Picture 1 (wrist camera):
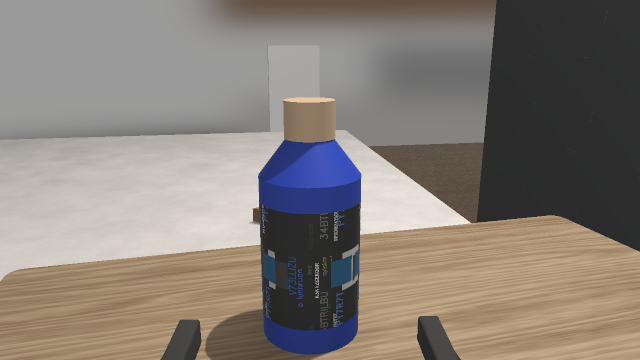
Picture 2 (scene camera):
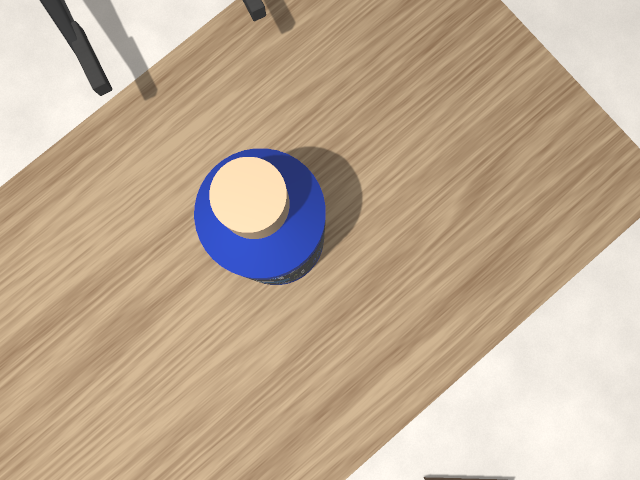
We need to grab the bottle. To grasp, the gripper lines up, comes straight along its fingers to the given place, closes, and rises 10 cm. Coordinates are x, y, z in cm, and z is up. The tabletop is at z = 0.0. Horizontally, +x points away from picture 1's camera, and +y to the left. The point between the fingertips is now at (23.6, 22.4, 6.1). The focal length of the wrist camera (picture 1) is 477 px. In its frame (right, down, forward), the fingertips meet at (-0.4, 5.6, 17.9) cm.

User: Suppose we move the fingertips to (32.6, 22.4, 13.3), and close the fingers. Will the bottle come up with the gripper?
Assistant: No.

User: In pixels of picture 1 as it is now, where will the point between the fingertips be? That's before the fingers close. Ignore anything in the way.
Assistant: (311, 108)

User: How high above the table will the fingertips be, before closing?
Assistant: 13.3 cm

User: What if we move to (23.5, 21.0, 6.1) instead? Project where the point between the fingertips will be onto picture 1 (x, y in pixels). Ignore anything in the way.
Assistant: (345, 331)

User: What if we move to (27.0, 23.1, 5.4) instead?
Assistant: (294, 299)

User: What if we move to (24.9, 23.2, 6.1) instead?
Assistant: (289, 311)

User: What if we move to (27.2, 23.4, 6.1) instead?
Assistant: (289, 283)
